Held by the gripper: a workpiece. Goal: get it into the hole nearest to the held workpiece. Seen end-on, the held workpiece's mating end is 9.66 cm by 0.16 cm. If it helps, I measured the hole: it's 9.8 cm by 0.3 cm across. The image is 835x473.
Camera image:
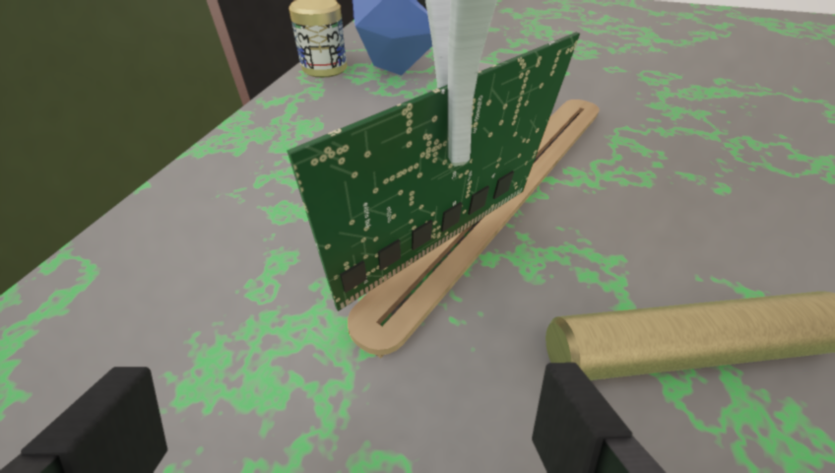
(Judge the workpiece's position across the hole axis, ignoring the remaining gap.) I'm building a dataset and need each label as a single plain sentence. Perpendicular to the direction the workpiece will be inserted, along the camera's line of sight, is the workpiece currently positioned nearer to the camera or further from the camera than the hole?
It is positioned nearer to the camera.
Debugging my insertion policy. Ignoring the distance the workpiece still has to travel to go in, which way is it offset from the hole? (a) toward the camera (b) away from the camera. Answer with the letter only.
a
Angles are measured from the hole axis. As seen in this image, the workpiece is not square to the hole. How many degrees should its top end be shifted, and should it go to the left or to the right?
1.5 degrees, to the left
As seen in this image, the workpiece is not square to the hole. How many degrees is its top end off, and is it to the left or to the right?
1.5 degrees, to the right
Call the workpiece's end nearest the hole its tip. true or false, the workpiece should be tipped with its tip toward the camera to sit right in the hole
true
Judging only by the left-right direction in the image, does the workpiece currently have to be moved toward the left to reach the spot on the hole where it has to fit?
No
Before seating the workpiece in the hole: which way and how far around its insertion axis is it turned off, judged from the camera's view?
clockwise 13.8°
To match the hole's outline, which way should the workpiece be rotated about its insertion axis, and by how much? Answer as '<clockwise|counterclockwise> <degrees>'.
counterclockwise 13.8
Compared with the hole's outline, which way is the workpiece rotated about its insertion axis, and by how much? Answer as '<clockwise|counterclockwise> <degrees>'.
clockwise 13.8
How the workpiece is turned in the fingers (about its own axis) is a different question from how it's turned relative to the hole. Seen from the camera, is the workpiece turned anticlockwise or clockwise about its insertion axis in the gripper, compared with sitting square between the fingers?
Anticlockwise
